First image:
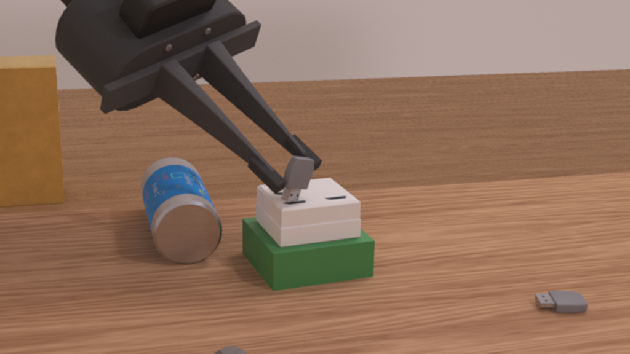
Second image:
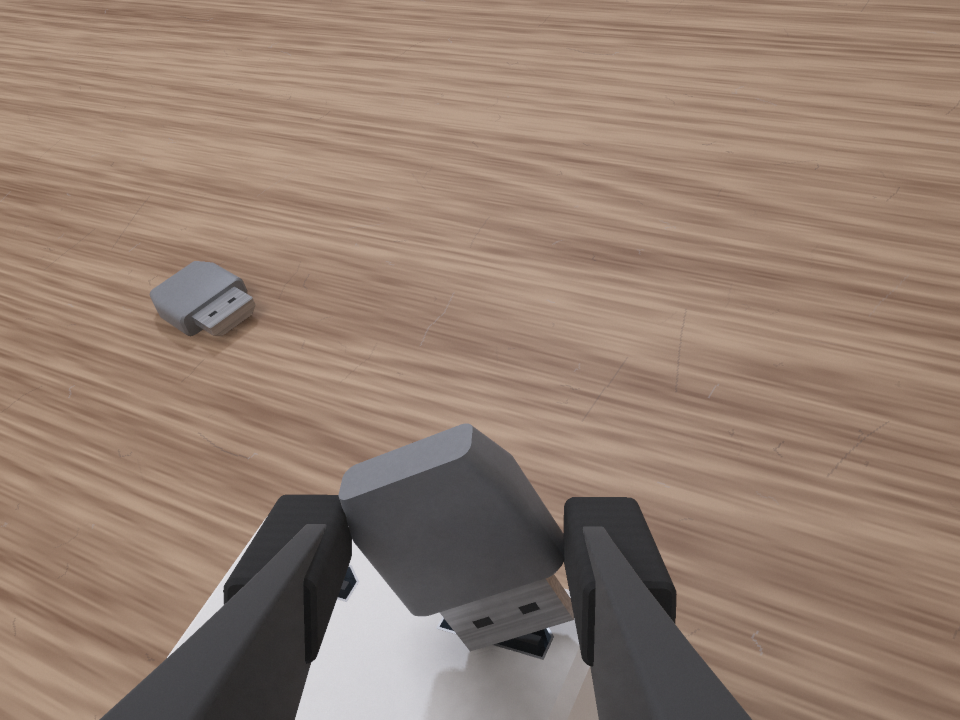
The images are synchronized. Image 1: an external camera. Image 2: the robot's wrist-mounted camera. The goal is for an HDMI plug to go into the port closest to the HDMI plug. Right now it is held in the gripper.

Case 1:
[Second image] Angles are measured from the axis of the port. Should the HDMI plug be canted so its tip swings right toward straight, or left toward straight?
Left
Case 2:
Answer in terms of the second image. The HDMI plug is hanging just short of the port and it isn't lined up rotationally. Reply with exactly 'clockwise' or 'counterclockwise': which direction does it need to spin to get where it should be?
clockwise
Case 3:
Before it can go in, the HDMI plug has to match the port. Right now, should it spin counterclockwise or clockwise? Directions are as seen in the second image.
clockwise
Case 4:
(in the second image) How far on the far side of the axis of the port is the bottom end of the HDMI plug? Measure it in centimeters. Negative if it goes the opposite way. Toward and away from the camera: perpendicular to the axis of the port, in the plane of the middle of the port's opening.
-0.23
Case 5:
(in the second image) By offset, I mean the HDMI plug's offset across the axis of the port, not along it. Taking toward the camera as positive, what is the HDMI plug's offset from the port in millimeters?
2.3 mm
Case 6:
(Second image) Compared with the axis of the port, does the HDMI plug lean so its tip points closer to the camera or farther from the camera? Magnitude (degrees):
11 deg closer
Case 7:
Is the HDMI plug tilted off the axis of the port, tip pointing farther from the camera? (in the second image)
no
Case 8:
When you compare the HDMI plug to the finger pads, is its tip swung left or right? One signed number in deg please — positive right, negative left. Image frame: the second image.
28
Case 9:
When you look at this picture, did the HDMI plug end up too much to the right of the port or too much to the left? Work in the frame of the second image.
right
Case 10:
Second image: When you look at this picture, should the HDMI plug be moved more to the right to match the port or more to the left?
left
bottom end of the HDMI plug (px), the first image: (290, 200)
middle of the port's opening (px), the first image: (295, 202)
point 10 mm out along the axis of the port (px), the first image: (295, 187)
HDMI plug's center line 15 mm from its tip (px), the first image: (297, 178)
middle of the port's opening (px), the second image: (497, 625)
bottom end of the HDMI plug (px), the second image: (522, 622)
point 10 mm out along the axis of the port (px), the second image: (480, 578)
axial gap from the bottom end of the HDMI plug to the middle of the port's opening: 0.20 cm
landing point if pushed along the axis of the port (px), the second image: (525, 632)
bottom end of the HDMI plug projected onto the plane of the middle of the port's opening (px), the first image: (290, 203)
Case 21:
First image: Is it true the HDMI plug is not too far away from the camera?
Yes
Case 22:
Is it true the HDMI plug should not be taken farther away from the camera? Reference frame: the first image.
No
